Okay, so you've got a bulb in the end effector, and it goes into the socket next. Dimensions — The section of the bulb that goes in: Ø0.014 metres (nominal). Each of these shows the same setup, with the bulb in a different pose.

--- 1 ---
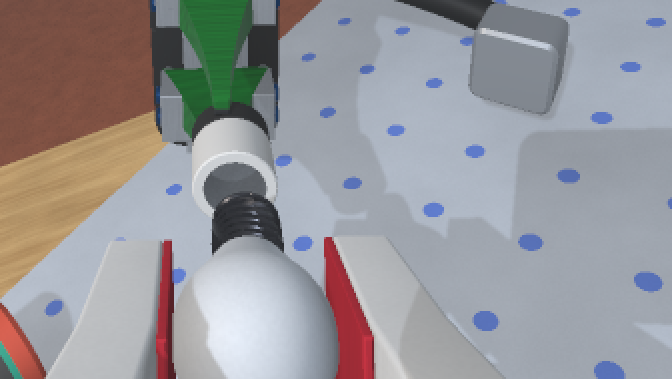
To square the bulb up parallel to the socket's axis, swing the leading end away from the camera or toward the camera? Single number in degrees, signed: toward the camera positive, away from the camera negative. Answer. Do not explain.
0.9

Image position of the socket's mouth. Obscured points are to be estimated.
(234,189)

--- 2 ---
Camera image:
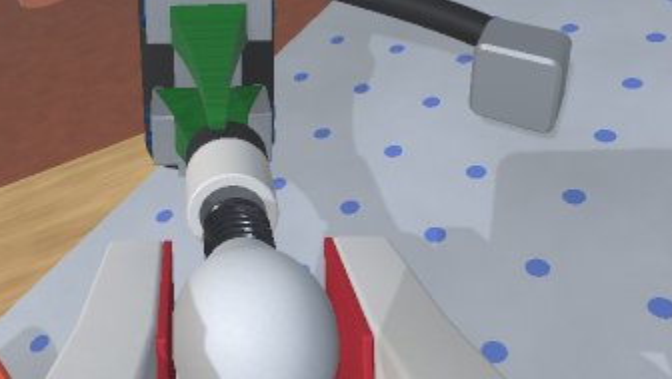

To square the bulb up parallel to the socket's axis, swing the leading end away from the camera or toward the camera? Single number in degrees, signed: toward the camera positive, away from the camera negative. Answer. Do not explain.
2.8

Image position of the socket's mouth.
(232,215)

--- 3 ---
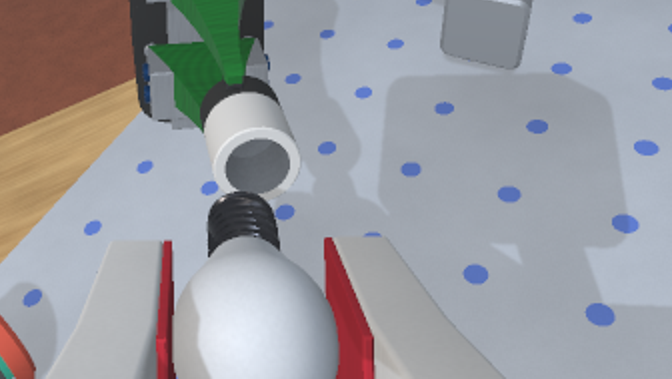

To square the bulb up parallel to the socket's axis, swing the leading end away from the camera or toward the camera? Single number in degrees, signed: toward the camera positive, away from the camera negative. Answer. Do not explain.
3.4

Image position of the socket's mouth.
(257,166)

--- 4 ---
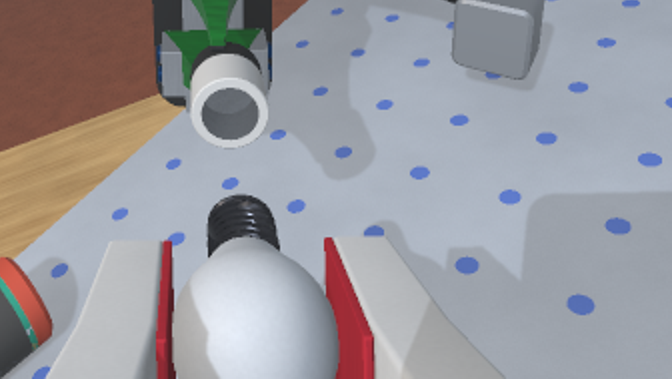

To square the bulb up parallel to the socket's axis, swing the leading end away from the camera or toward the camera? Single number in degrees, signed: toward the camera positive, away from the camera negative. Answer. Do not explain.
0.1

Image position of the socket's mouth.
(230,114)

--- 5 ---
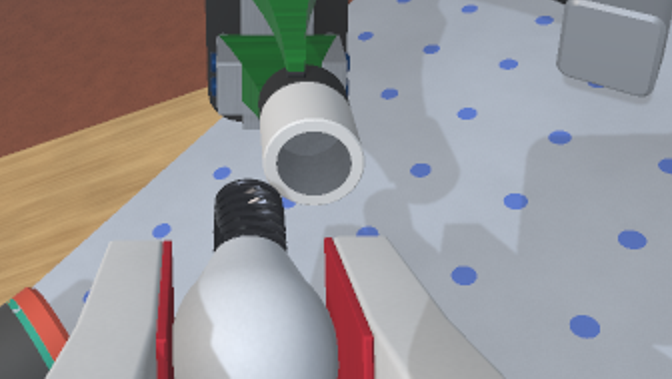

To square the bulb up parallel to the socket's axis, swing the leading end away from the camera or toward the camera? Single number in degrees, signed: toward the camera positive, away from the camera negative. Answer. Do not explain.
-11.7

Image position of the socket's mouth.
(313,163)

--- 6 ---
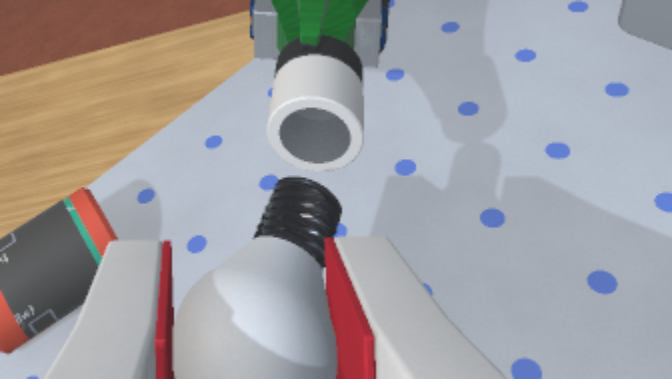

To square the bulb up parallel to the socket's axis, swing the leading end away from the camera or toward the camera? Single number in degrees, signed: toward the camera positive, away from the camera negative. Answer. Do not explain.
-11.7

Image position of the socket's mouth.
(314,136)

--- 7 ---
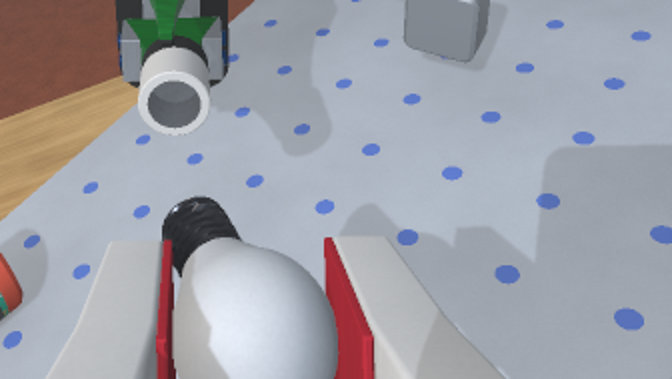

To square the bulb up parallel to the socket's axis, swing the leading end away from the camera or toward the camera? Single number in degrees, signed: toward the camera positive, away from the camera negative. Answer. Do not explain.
2.1

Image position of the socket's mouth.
(174,104)

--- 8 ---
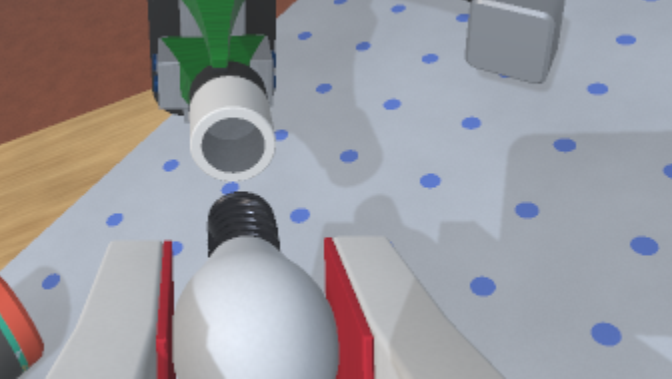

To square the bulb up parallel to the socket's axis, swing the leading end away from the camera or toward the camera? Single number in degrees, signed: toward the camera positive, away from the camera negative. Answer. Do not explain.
0.0

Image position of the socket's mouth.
(233,145)
